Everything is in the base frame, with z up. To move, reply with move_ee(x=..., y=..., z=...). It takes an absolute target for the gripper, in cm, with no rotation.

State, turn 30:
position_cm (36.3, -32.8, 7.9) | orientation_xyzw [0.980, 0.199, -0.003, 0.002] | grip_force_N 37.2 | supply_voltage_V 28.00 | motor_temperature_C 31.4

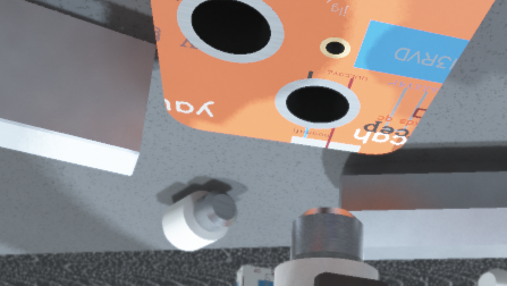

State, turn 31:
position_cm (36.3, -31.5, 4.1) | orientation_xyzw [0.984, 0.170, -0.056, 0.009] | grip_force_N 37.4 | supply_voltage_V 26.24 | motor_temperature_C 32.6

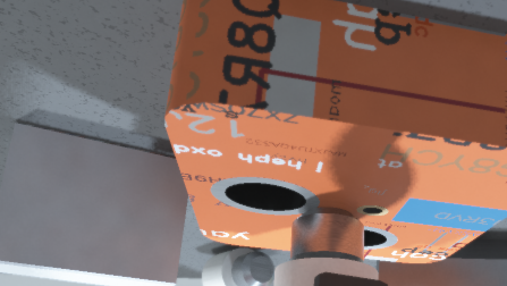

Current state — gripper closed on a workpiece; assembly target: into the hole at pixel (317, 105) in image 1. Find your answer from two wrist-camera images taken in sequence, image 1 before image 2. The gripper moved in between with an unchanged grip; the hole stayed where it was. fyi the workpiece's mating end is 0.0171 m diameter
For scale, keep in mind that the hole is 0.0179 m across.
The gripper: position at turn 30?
(36.3, -32.8, 7.9)
